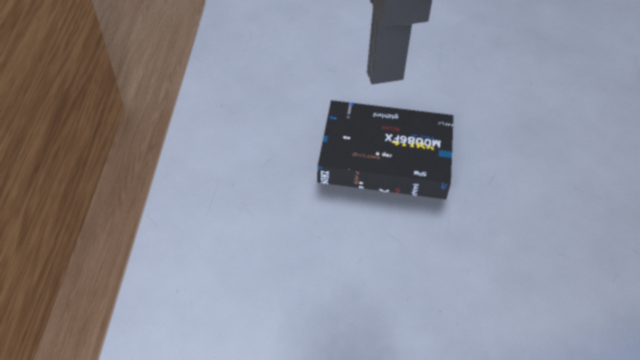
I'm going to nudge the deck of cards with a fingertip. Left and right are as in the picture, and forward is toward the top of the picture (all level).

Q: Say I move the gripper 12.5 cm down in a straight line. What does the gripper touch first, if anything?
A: Nothing
